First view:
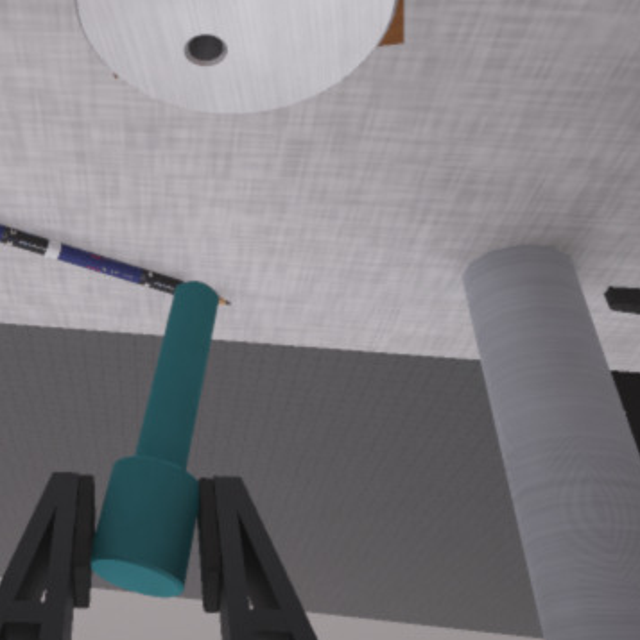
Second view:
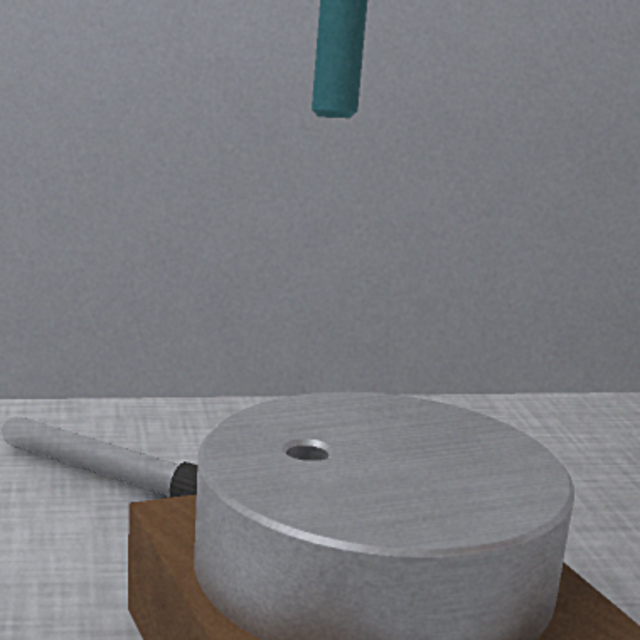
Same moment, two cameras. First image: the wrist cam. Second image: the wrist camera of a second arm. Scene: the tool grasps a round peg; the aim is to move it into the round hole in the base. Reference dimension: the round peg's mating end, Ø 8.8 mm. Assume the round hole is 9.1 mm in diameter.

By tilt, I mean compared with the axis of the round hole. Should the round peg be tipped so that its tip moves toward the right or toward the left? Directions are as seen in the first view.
Its tip should move toward the left.

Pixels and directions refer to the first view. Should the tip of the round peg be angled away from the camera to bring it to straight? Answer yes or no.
no

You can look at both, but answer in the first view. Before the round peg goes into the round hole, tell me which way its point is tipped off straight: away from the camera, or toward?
Away
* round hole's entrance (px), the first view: [205, 50]
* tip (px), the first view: [198, 289]
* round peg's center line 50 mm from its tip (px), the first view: [138, 559]
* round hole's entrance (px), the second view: [307, 449]
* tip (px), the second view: [333, 117]
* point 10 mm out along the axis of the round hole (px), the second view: [311, 406]
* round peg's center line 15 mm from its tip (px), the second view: [340, 35]
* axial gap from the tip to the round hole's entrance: 70 mm
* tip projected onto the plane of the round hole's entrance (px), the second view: [308, 449]
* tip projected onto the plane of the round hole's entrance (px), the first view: [205, 50]

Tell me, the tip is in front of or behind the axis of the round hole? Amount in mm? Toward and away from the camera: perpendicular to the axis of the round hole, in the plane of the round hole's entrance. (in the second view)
0 mm
